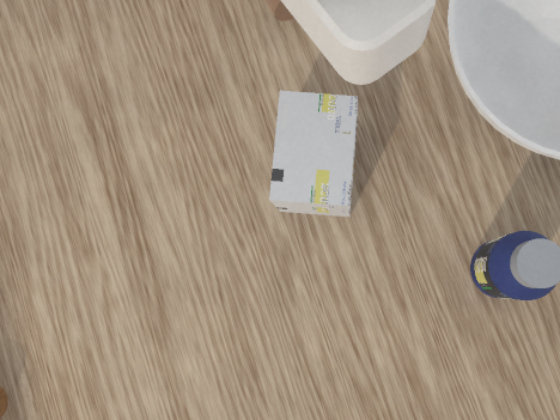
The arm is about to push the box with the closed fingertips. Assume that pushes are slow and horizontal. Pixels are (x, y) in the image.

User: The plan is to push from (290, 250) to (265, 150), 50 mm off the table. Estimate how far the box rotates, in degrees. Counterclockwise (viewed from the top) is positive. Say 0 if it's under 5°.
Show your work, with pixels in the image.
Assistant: In the image, it goes mostly up.
The center of mass is at (316, 157). Projected to the push's height, it's at (314, 150).
The push's line passes left of the center of mass.
Pushing up, left of the center of mass, turns it clockwise.
Answer: -40
